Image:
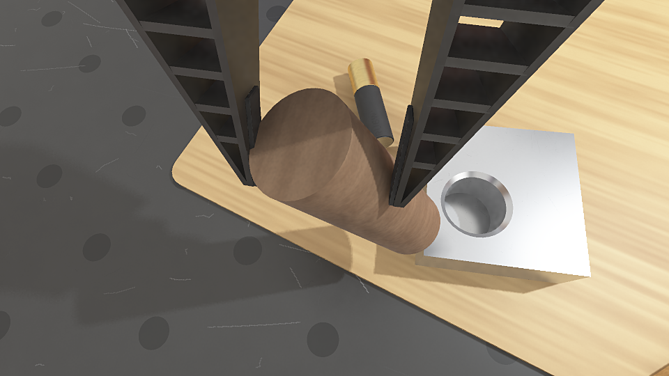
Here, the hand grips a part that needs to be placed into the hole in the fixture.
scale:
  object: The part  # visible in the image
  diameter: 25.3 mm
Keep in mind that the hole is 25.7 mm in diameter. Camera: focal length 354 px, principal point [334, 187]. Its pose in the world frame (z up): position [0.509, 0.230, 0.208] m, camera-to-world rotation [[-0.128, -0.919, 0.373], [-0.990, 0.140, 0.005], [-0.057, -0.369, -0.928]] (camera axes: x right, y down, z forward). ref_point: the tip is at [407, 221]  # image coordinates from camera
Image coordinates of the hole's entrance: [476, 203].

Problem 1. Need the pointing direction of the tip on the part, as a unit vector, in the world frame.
[-0.02, -0.42, -0.91]

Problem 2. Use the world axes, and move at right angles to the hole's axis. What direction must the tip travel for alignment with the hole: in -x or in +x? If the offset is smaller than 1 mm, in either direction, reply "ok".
+x

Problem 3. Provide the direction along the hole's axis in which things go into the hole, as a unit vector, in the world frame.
[0.00, 0.00, -1.00]

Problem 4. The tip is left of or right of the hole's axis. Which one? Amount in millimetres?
31 mm left

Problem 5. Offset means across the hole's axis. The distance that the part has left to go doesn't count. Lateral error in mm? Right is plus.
-31 mm

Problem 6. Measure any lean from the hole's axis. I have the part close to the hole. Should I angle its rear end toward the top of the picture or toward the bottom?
Top

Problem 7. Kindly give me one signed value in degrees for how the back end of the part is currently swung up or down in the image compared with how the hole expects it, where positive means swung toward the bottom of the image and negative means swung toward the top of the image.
+2°

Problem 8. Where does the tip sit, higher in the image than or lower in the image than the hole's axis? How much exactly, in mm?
11 mm lower

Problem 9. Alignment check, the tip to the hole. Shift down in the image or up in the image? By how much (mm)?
11 mm up

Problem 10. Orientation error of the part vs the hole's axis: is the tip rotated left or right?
right

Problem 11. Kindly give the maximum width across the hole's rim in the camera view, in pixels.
64

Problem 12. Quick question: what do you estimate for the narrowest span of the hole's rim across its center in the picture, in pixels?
55

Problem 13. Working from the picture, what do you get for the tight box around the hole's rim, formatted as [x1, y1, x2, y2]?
[445, 175, 507, 232]

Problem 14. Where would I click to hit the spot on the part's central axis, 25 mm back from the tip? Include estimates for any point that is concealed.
[384, 205]

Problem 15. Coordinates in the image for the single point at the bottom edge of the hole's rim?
[481, 232]

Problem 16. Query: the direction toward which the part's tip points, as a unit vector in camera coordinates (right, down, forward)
[0.47, 0.29, 0.83]

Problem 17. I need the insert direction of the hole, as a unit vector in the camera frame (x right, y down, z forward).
[0.06, 0.37, 0.93]

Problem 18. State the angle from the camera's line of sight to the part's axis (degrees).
21

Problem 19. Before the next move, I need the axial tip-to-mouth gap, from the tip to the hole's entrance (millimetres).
11

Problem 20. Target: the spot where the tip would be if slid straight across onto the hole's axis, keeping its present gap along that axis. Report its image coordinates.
[485, 194]

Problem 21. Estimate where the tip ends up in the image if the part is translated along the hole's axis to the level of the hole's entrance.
[403, 228]
